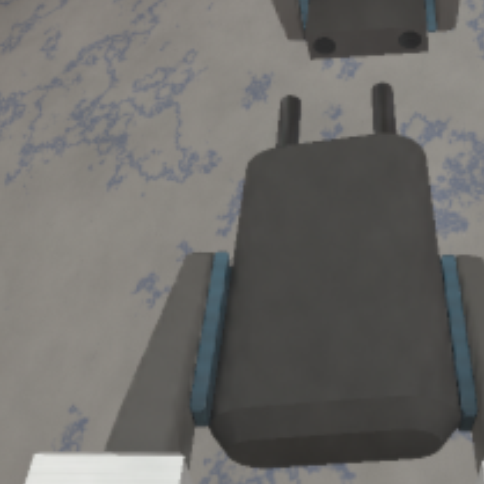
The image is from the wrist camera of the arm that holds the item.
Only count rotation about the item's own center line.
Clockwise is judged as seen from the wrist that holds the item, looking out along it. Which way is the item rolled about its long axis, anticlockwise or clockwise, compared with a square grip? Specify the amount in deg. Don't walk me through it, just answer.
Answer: 12° anticlockwise
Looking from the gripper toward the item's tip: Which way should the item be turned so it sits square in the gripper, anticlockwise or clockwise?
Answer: Clockwise
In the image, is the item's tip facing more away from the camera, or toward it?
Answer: Away
